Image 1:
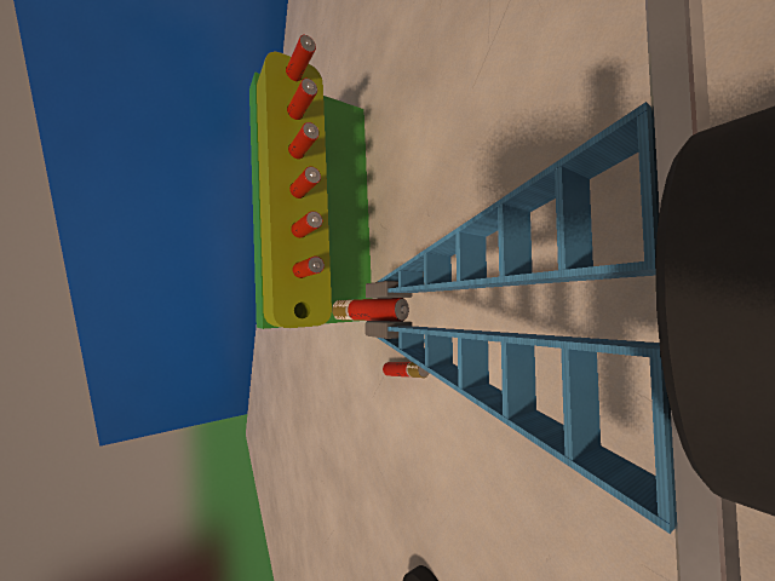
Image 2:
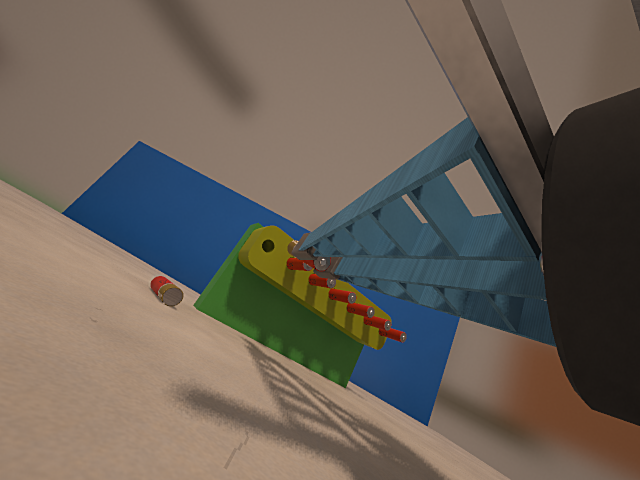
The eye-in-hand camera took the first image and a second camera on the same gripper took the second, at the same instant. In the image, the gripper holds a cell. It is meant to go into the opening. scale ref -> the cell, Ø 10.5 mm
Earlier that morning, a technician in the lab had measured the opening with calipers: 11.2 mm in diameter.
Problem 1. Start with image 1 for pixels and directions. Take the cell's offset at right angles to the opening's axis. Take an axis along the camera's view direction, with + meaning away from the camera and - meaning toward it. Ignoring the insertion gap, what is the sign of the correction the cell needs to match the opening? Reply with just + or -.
-
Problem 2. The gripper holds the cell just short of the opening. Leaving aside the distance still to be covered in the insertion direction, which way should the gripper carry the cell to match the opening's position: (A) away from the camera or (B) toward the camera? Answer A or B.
B
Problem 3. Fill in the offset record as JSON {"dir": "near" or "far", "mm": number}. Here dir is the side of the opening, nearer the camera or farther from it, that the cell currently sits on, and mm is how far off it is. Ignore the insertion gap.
{"dir": "far", "mm": 3.6}
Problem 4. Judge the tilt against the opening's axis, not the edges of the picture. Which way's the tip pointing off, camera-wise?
Toward the camera.
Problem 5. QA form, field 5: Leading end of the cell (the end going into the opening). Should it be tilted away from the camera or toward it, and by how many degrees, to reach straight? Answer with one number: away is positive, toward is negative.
14°
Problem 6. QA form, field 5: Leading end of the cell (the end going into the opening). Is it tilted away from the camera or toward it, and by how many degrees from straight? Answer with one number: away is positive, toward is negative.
-14°
